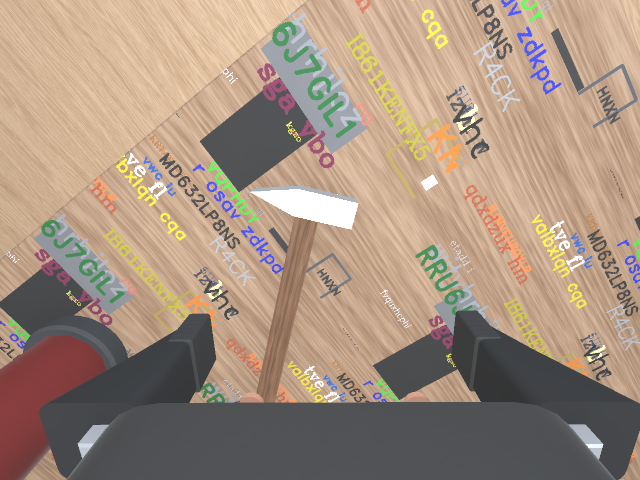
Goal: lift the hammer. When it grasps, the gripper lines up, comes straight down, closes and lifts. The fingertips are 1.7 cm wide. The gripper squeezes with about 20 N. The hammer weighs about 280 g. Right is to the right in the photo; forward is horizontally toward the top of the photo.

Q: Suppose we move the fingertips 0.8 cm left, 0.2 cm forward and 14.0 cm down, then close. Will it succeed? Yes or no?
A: No

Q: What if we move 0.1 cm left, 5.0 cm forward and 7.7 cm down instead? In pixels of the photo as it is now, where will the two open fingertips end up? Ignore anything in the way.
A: (249, 178) and (409, 174)

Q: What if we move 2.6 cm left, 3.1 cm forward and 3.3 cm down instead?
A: (174, 232) and (374, 228)

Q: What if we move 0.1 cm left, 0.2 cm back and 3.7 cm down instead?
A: (237, 296) and (421, 293)

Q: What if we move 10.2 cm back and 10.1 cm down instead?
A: (271, 377) and (387, 376)

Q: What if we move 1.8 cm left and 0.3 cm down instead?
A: (171, 331) and (402, 329)

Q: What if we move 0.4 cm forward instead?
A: (212, 328) and (453, 326)

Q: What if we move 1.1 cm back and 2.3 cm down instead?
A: (233, 329) and (430, 327)
